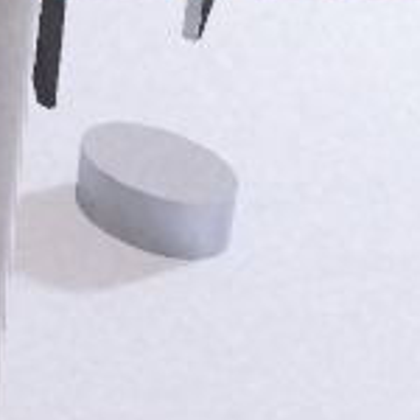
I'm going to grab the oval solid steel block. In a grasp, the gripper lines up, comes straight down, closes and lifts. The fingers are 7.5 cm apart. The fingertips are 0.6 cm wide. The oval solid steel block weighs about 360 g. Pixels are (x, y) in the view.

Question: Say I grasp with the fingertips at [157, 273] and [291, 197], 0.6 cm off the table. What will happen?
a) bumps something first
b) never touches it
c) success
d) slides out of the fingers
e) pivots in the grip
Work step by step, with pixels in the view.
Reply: Way in: clear.
The fingers overlap it by 1.7 cm from their tips.
They meet a corner or a slope.
That's too steep for friction to hold.
Answer: d
